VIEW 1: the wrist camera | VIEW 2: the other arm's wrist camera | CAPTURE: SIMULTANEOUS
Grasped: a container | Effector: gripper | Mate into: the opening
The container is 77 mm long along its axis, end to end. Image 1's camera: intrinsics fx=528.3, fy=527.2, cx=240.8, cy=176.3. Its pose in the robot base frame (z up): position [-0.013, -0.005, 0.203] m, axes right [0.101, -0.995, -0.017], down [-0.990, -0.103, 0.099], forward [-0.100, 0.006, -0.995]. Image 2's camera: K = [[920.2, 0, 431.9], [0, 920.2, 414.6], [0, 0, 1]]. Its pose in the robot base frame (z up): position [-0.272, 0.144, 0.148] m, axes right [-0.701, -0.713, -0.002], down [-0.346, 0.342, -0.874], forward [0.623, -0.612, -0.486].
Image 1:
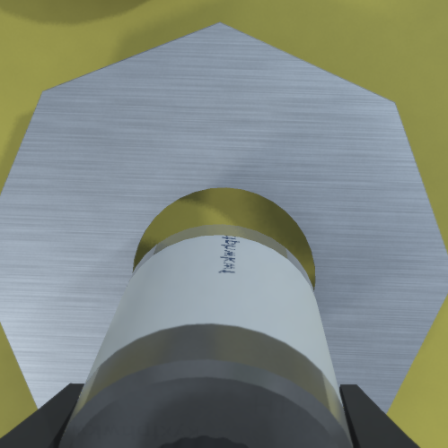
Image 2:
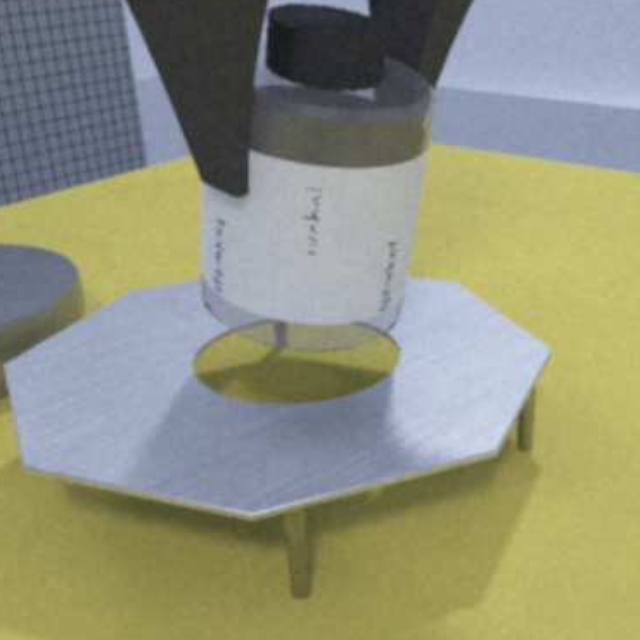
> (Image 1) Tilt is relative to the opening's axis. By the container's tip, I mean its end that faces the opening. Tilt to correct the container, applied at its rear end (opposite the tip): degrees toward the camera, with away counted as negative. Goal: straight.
11°

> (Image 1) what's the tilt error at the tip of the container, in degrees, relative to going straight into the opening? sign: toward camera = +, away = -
+11°

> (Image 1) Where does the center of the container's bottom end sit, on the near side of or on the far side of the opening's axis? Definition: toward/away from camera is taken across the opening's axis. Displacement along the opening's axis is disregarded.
far side

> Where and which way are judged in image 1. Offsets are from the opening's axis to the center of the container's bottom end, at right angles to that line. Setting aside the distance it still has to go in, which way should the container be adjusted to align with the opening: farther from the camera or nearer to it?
Nearer

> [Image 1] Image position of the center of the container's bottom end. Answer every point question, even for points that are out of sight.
(220, 309)

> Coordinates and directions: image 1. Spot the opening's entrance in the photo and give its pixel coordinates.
(223, 278)

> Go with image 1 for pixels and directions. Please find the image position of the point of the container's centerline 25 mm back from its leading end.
(216, 361)

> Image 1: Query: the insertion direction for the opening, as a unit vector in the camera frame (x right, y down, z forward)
[0.02, -0.10, 0.99]

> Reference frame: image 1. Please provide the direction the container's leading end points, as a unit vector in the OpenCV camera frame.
[0.00, -0.30, 0.95]

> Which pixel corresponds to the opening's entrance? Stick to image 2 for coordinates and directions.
(297, 355)

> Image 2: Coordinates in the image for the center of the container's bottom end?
(302, 301)

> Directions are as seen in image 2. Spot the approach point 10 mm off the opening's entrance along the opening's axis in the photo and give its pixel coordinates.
(295, 324)

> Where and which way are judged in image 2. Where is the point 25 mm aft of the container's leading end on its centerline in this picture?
(310, 220)

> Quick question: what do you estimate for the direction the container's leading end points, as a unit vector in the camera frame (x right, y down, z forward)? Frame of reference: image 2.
[-0.16, 0.80, 0.58]

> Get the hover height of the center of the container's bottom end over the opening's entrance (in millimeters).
18.5

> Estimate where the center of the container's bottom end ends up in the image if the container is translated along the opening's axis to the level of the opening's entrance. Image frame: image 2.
(307, 359)

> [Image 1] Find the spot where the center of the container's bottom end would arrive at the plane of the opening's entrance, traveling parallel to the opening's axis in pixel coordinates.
(223, 290)

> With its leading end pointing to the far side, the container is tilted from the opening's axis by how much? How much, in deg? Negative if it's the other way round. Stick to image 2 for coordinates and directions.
8

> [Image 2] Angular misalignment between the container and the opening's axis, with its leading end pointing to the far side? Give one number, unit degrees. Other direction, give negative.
8

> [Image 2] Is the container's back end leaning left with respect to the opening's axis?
no

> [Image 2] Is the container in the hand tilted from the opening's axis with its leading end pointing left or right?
left
